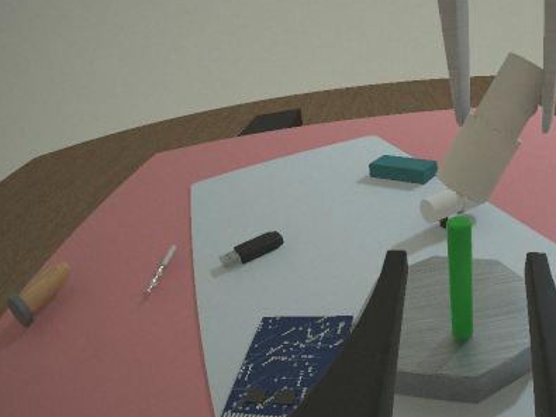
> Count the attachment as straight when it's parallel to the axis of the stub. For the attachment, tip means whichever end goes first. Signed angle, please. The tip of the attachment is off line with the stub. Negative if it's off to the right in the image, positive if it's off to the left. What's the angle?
30.0°
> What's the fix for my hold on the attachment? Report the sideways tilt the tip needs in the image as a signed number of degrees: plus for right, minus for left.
30.0°
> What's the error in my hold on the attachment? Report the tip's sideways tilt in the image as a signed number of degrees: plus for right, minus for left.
-30.0°
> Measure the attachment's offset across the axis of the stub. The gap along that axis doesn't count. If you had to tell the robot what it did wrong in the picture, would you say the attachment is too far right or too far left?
I'd say it's too far right.
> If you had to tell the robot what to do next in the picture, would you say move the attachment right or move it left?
I'd say move it left.
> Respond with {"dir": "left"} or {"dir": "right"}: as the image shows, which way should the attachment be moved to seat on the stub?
{"dir": "left"}
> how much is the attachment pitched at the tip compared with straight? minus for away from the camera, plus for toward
+7.9°
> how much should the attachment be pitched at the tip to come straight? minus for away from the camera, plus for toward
-7.9°
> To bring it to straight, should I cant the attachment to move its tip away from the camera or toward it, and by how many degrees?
Tip away from the camera, 7.9°
